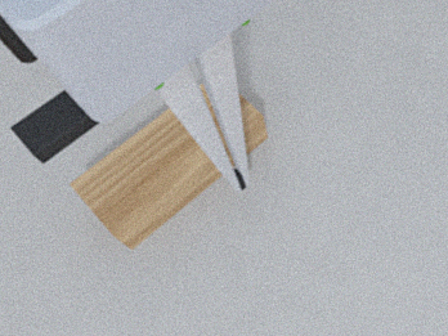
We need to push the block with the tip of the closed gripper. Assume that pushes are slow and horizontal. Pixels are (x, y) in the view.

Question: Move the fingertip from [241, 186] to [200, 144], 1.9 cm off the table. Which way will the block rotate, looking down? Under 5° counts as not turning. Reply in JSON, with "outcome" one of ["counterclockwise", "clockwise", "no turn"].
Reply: {"outcome": "counterclockwise"}
